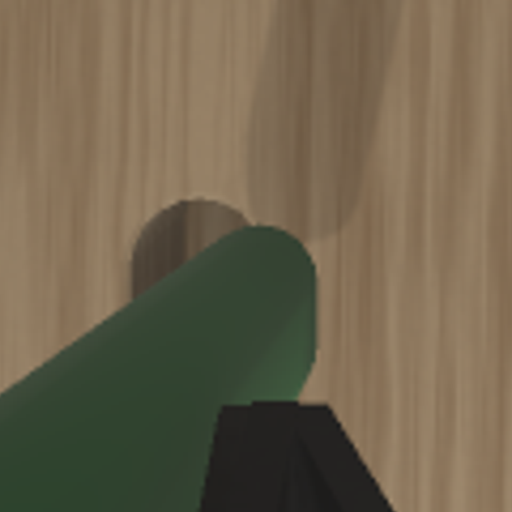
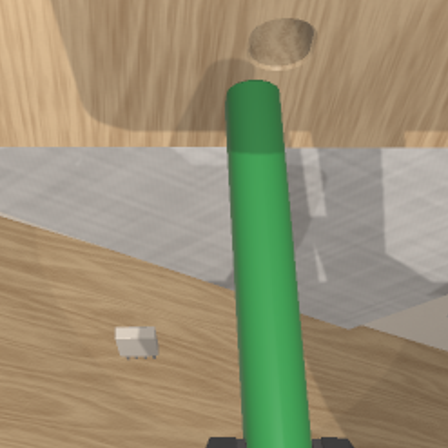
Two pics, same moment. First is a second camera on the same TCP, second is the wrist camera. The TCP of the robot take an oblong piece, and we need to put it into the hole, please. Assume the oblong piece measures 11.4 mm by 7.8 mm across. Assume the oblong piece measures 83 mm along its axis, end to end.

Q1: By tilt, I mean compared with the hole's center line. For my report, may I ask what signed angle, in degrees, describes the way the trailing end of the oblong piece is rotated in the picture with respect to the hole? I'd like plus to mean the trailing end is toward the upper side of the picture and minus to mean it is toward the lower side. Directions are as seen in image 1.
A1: +3°
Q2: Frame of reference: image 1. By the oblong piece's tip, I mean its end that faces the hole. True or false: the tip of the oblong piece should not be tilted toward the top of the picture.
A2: False
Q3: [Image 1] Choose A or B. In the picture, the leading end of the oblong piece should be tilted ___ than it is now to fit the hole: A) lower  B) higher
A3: B
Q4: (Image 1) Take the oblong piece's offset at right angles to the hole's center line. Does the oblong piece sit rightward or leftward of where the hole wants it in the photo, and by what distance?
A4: Rightward, 5.2 mm
